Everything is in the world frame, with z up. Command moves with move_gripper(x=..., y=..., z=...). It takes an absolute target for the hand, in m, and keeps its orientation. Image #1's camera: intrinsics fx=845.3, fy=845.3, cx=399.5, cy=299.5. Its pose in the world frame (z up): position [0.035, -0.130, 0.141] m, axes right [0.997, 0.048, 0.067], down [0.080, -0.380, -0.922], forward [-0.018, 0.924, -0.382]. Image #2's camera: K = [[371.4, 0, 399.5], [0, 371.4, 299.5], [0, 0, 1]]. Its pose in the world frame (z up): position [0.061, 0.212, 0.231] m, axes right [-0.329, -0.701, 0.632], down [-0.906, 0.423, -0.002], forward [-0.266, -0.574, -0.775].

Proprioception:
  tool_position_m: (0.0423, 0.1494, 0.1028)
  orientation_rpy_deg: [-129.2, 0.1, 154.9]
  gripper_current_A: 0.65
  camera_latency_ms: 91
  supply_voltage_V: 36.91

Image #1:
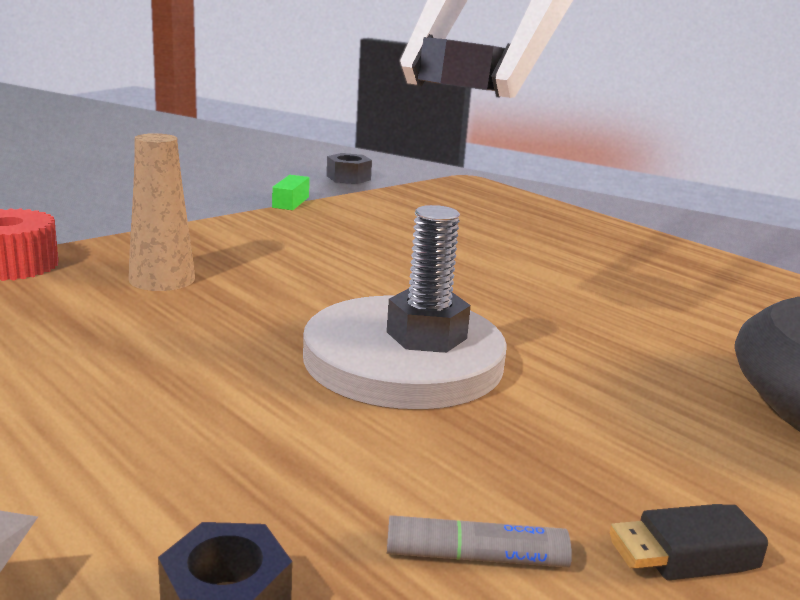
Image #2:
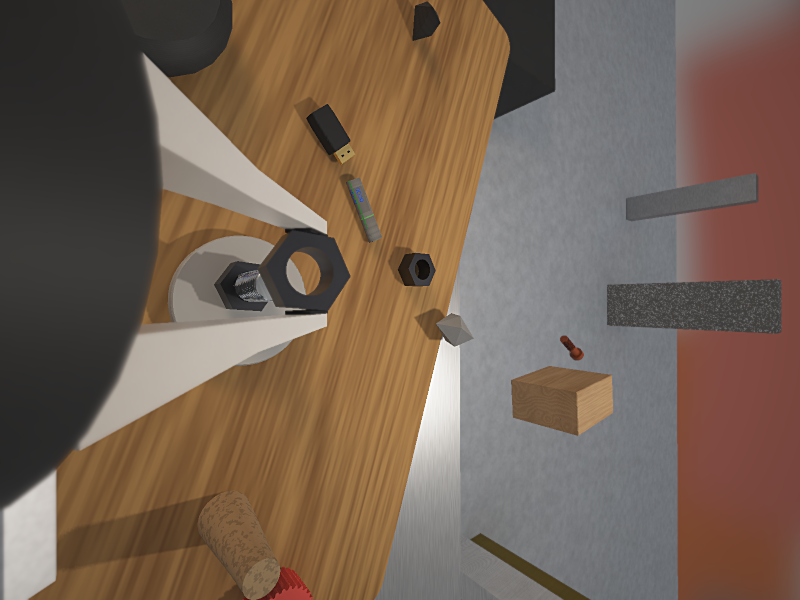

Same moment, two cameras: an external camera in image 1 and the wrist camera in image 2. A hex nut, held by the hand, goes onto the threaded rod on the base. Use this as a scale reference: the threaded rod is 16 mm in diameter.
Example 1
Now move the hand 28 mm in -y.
move_gripper(x=0.0423, y=0.1214, z=0.1028)
